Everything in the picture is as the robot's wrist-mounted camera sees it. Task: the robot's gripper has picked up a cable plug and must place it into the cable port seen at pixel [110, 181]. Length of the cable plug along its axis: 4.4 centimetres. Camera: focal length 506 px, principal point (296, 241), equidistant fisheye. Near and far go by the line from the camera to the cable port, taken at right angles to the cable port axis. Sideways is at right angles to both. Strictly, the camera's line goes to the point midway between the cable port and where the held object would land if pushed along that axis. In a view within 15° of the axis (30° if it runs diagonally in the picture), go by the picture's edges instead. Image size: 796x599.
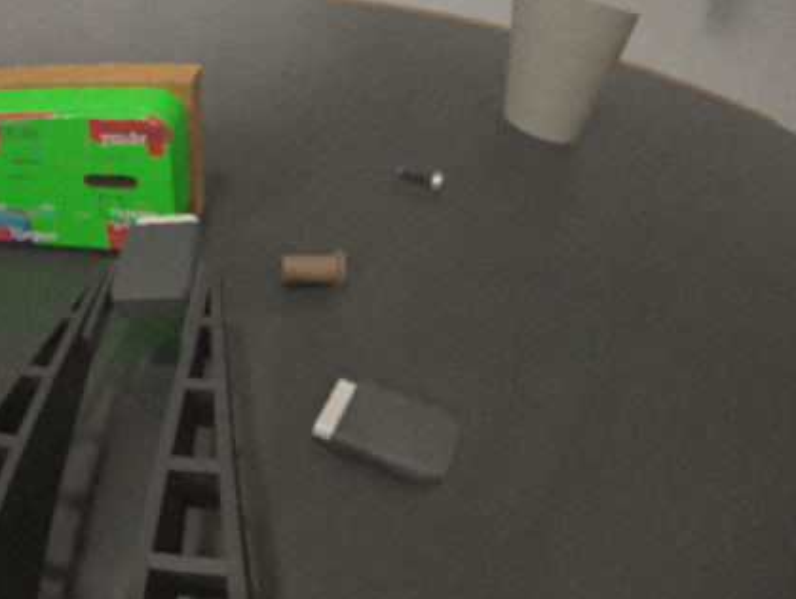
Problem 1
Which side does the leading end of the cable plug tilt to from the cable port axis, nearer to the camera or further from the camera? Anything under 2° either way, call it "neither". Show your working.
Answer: Leading end at (167, 222)
30 mm back along its center line: (155, 277)
If it were straight, that would be at (148, 278)
The difference has a component of 3.4 px nearer to the camera
At about 2.16 px/mm, that's 3.4 / 2.16 = 1.6 mm
Its back end leans asin(1.6 / 30) = 3° that way, so its leading end points further from the camera
=> further
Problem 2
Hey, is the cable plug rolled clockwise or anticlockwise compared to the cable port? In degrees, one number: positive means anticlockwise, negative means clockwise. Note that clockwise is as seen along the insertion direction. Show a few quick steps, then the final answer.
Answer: Across its leading end, its midline runs from (137, 224) to (198, 221)
Matched to the cable port, that would run from (136, 222) to (198, 223)
So it's rolled about 4° anticlockwise
=> 4
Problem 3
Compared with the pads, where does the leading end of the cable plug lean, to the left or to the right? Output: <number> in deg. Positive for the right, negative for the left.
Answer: -5
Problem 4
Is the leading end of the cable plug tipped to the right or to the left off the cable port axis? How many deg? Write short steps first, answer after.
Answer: Leading end at (167, 222)
30 mm back along its center line: (155, 277)
If it were straight, that would be at (148, 278)
The difference has a component of 6.7 px to the right
At about 3.05 px/mm, that's 6.7 / 3.05 = 2.2 mm
Its back end leans asin(2.2 / 30) = 4° that way, so its leading end points to the left
=> 4° left
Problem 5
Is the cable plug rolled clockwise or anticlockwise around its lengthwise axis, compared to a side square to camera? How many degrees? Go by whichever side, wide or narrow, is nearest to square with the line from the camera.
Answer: 19° anticlockwise
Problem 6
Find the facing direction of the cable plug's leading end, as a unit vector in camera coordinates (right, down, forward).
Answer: [-0.07, -0.62, 0.78]
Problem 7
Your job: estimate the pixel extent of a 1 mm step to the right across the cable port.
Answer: 2.5
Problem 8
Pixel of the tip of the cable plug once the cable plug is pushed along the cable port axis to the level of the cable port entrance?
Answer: (176, 198)
